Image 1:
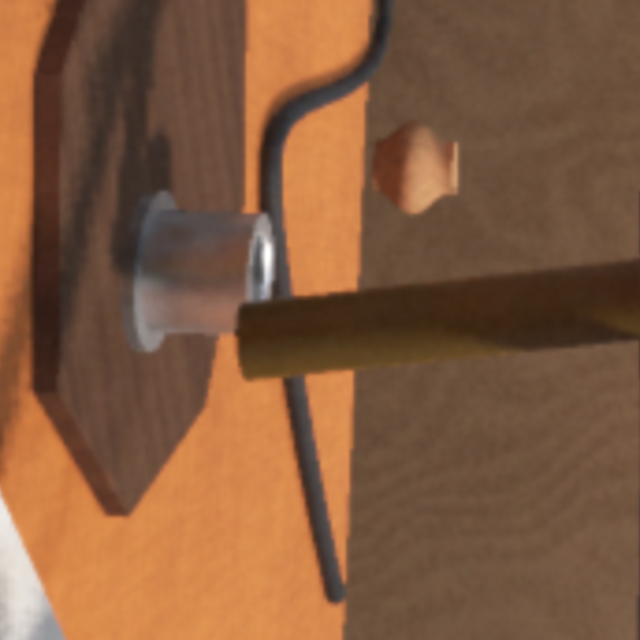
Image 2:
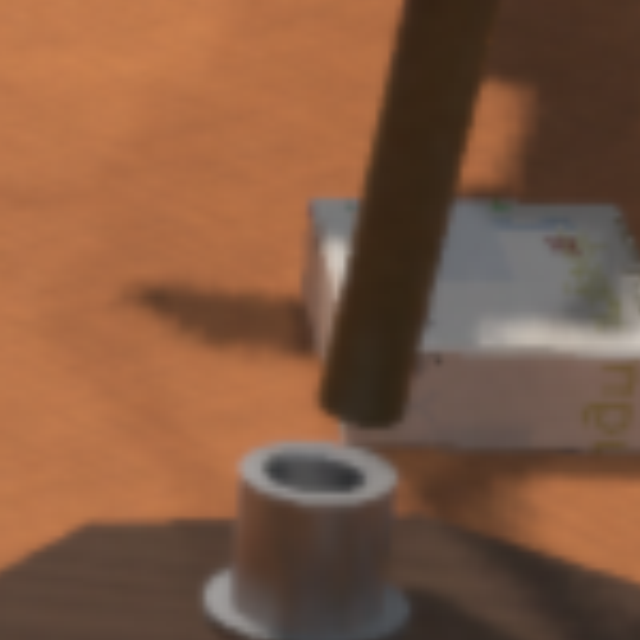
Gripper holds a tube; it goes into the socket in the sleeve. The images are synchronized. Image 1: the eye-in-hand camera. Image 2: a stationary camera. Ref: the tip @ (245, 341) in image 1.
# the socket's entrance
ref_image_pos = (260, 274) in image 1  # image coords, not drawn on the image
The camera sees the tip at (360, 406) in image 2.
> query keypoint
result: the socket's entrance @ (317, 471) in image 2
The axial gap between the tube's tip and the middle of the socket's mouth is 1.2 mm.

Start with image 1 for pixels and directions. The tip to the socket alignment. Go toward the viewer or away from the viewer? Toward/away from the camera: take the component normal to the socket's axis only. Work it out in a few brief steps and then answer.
Image 1: tip at (245, 341), socket at (260, 274)
Image 2: tip at (360, 406), socket at (317, 471)
Let g be the gap along the axis, d the offset away from image 1's camera, and s the offset downward in image 1
s ≈ 6.5 mm
In image 1 it looks -1.1 mm out along the axis: 0.98 g + 0.22 d = -1.1
In image 2 it looks 3.0 mm across the axis (right is positive): -0.75 d - 0.67 s = 3.0
Solving: g = 1.1 mm, d = -9.8 mm
=> Away
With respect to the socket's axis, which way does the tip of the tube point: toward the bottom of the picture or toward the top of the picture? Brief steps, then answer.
Tip at (245, 341)
30 mm back along its center line: (546, 309)
If it were straight, that would be at (550, 356)
The difference has a component of 47.5 px toward the top of the picture
At about 11.13 px/mm, that's 47.5 / 11.13 = 4.3 mm
Its back end leans asin(4.3 / 30) = 8° that way, so its tip points toward the bottom of the picture
=> Down
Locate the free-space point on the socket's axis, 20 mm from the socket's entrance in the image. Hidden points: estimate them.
(447, 282)
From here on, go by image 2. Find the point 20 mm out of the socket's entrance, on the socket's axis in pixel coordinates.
(338, 229)
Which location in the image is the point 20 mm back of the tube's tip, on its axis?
(411, 180)
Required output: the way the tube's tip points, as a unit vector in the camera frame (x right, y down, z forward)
[-0.16, 0.80, 0.58]
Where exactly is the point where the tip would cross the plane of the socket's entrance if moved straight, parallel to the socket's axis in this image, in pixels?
(359, 419)
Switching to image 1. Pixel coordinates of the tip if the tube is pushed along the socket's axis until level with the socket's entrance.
(233, 340)
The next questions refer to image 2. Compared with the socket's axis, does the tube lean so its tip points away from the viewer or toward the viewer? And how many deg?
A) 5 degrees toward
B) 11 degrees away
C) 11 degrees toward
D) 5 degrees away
D
